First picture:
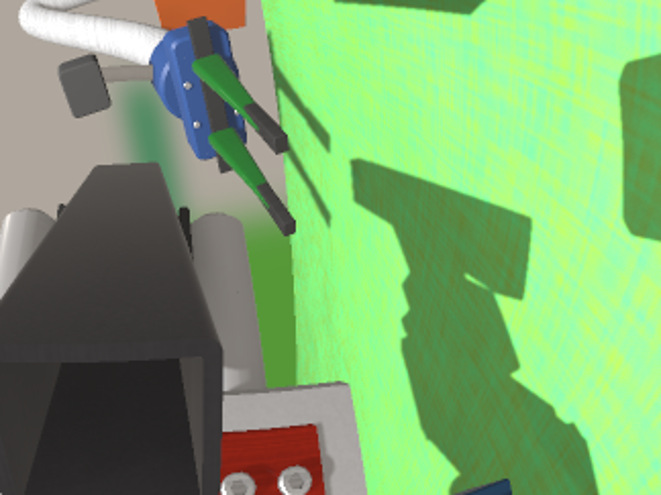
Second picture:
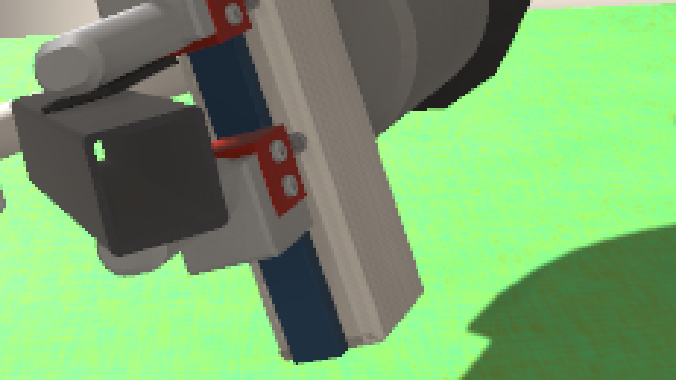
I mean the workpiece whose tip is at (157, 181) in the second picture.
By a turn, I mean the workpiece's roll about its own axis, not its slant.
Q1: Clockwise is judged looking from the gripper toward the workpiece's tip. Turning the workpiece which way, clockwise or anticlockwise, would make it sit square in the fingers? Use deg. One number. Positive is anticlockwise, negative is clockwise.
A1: -5
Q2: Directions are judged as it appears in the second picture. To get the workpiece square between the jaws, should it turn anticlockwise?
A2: yes
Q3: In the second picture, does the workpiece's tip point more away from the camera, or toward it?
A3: toward
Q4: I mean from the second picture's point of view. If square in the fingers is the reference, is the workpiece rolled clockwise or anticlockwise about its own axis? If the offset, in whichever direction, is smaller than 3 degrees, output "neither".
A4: clockwise
